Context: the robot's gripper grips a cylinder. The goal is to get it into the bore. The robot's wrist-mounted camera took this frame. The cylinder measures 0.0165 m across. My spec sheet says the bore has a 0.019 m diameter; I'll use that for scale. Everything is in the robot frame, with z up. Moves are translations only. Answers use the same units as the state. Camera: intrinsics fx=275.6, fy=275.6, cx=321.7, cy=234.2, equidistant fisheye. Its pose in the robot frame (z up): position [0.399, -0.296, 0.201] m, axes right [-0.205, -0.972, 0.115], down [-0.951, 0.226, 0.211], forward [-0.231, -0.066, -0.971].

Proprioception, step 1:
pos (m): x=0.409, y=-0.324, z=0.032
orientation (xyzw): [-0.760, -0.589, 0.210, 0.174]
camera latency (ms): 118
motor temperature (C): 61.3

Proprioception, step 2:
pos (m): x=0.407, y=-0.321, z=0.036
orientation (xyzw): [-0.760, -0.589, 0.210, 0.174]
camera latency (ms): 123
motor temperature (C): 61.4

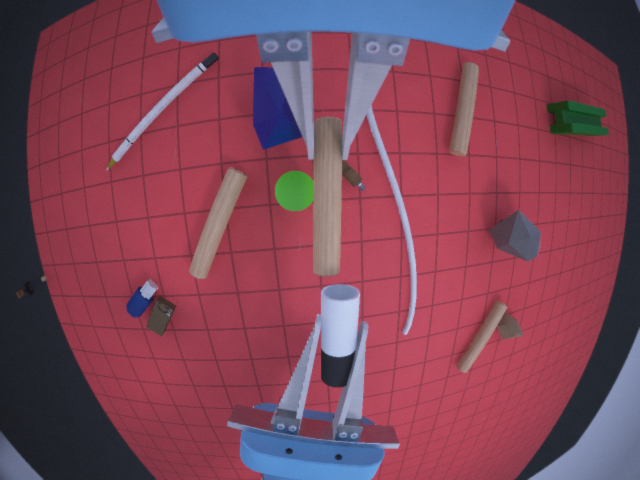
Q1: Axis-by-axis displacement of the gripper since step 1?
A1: x=-0.002, y=0.003, z=0.004
